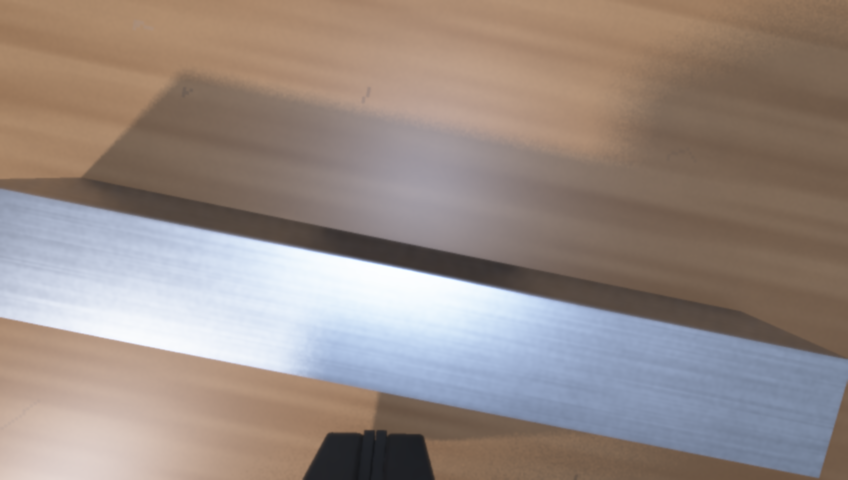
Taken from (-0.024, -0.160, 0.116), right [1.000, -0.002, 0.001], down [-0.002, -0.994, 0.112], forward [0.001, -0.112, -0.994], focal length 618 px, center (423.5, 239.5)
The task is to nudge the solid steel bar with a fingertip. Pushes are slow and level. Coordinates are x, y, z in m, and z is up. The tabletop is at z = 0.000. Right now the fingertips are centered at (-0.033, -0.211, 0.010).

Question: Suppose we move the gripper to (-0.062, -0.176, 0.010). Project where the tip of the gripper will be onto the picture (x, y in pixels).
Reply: (203, 259)

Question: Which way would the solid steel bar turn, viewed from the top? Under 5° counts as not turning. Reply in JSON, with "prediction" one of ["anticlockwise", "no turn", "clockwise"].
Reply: {"prediction": "clockwise"}
